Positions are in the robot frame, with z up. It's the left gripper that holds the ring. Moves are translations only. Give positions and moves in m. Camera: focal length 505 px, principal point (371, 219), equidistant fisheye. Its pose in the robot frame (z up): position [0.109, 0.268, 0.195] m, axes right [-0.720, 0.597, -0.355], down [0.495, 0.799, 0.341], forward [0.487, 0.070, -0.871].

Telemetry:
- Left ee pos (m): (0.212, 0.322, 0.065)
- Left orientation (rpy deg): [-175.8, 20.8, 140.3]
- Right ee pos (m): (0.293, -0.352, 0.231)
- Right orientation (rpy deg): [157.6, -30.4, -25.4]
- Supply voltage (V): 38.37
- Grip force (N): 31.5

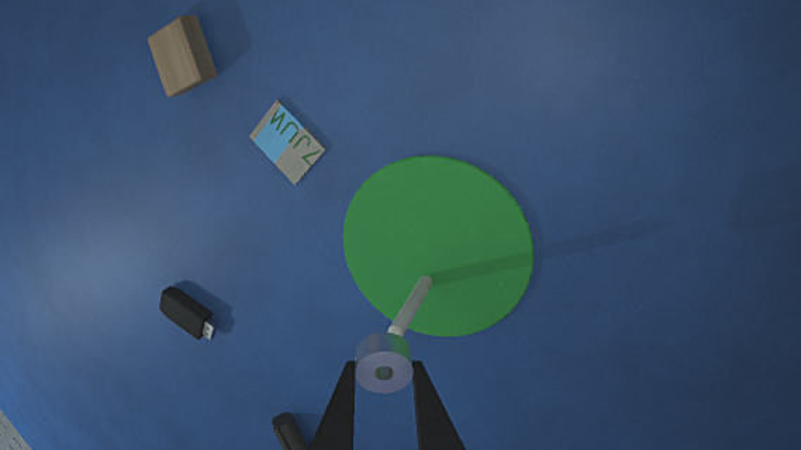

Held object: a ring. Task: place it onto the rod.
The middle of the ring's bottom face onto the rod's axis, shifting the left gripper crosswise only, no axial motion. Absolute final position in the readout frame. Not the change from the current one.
(0.212, 0.322, 0.065)

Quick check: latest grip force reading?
31.5 N
